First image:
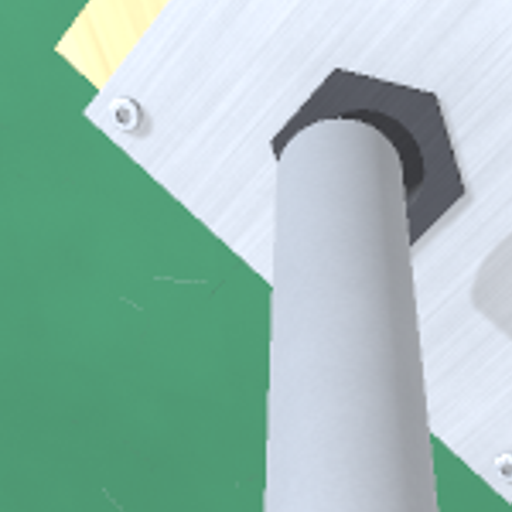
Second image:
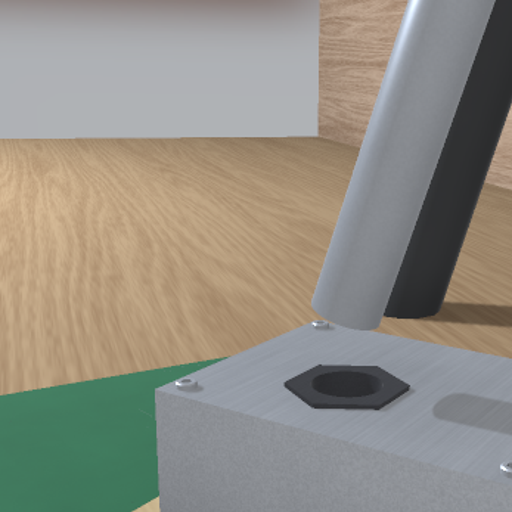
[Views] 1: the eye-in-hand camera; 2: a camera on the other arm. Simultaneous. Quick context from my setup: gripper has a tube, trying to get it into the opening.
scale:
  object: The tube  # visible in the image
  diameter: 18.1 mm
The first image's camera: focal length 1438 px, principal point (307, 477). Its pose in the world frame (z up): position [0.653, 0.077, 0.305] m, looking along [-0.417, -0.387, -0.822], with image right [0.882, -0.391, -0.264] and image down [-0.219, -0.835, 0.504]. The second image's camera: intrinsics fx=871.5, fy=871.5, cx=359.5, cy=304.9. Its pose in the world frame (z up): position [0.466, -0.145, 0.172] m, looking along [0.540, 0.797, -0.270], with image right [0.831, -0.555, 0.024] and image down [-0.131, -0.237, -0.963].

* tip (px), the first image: (339, 176)
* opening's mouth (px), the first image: (366, 168)
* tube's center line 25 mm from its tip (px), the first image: (342, 268)
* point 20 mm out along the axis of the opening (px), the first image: (334, 213)
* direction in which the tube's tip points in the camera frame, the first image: [0.00, -0.64, 0.77]
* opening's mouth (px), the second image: (347, 383)
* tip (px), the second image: (345, 313)
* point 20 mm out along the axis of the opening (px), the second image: (348, 307)
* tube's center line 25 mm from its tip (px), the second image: (376, 221)
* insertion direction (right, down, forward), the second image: [-0.02, 0.96, 0.27]
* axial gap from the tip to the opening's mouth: 17 mm
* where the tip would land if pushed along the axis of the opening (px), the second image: (344, 377)
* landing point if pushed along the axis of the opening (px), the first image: (366, 139)
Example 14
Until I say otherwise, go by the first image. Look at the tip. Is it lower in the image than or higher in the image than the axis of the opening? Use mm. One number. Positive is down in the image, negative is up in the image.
-5
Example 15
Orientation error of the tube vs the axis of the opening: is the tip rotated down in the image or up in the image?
up
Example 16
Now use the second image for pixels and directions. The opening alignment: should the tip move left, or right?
right
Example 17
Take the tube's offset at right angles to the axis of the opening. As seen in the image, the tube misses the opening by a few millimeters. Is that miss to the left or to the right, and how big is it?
To the left, 1 mm
